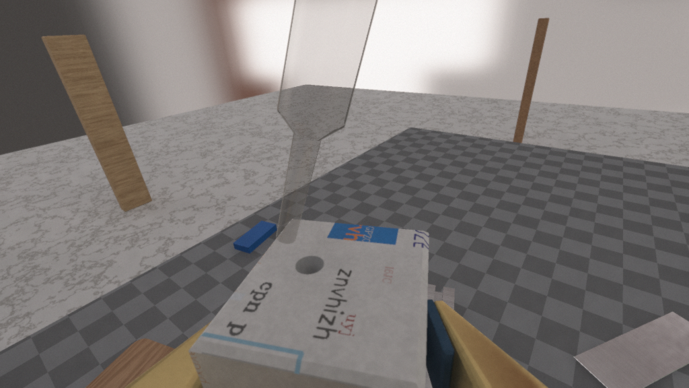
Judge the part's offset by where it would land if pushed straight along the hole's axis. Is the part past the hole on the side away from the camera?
Yes
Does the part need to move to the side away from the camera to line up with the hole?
No
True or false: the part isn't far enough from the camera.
False
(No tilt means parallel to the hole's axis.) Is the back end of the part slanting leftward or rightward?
It slants rightward.
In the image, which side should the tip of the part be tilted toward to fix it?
Right
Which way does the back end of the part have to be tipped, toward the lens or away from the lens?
Away from the lens
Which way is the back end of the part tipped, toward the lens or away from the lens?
Toward the lens
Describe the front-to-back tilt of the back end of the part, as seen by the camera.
Leaning toward the camera
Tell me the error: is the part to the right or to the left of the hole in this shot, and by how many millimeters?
To the left, 4 millimeters
